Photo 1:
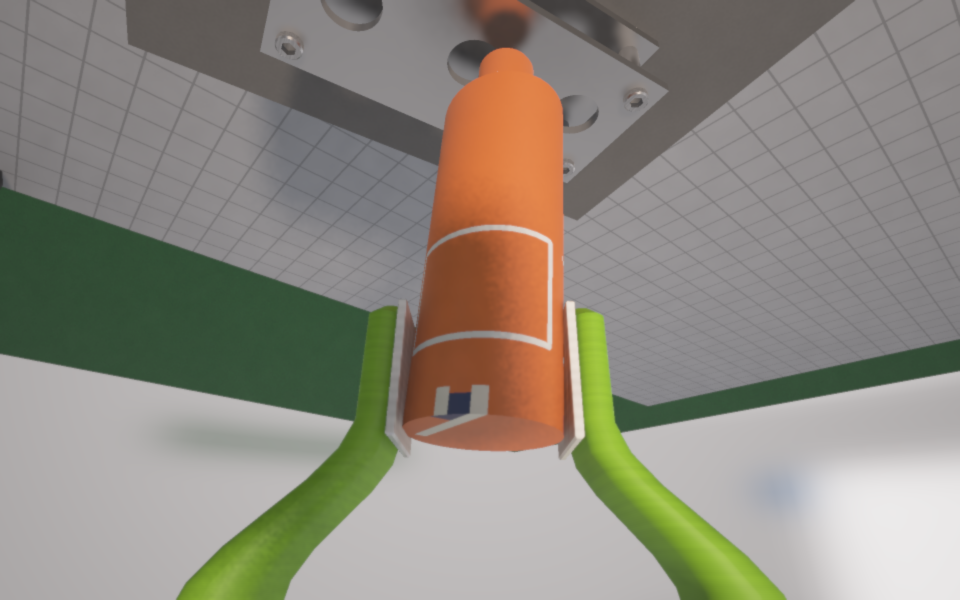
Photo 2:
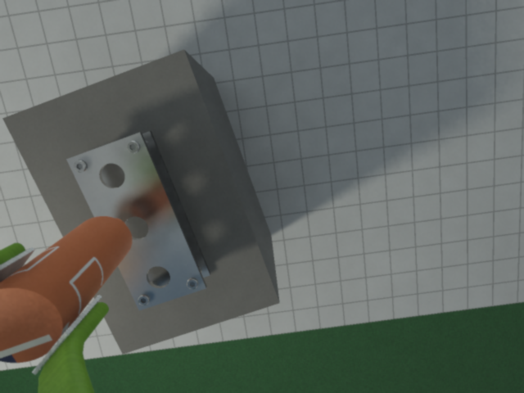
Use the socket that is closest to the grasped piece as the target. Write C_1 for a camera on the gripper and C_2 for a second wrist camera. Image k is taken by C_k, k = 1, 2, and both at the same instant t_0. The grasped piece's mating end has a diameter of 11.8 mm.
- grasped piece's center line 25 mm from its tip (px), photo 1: [500, 158]
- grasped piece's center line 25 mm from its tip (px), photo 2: [94, 248]
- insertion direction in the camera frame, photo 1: [0.02, -0.89, 0.46]
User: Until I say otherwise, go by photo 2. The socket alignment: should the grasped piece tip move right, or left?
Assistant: right
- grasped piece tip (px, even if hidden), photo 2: [115, 228]
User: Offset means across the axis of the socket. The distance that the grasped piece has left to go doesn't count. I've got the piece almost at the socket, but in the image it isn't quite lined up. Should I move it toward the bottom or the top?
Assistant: bottom
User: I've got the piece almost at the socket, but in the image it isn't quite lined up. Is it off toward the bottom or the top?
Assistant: top
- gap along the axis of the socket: 6.5 mm
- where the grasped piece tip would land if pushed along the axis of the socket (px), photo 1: [506, 51]
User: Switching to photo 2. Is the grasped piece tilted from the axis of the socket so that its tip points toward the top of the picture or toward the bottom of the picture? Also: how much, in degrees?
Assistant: 2° up
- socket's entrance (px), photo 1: [474, 64]
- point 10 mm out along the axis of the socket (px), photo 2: [128, 234]
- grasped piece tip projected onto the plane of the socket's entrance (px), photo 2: [120, 224]
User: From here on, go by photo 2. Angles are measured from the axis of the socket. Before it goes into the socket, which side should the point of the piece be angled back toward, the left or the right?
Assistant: It should be angled back toward the right.
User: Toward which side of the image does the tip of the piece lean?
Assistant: Left
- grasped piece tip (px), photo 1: [506, 71]
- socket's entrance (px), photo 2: [136, 228]
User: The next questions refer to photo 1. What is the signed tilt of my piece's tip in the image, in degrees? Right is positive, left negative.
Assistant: 3°
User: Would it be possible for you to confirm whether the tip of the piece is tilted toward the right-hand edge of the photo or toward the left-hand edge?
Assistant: It is tilted toward the right-hand edge.
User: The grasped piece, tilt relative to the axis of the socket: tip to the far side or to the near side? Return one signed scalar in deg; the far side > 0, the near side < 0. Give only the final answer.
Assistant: 0
